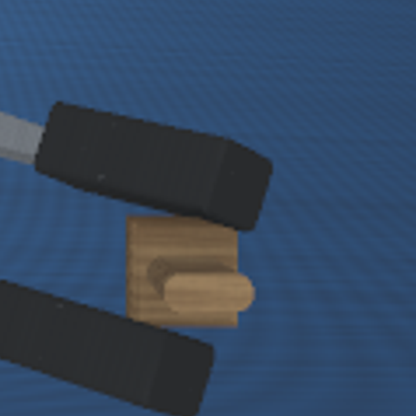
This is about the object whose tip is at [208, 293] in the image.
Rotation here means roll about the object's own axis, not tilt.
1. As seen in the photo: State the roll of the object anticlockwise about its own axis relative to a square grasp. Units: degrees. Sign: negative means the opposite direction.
18
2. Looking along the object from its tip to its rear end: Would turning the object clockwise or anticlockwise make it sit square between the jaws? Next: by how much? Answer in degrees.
18° clockwise
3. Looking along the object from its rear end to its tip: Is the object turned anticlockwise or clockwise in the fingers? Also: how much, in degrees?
18° clockwise
